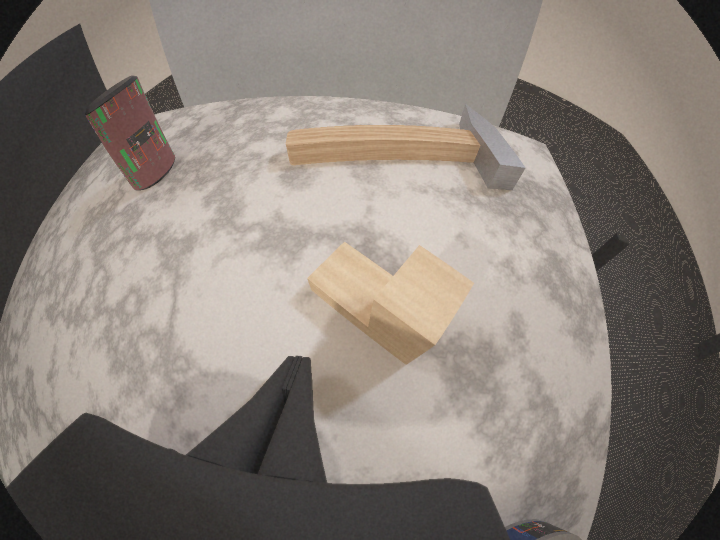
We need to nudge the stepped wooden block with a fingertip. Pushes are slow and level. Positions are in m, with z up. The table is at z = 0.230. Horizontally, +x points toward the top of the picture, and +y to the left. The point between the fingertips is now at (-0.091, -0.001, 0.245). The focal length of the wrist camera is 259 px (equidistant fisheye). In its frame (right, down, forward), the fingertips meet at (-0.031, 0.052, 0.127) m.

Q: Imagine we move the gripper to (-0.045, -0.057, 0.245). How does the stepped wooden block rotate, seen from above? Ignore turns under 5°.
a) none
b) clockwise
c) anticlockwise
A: b

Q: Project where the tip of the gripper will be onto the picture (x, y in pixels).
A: (402, 289)

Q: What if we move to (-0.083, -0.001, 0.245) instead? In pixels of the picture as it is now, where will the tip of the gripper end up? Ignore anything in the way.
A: (301, 352)
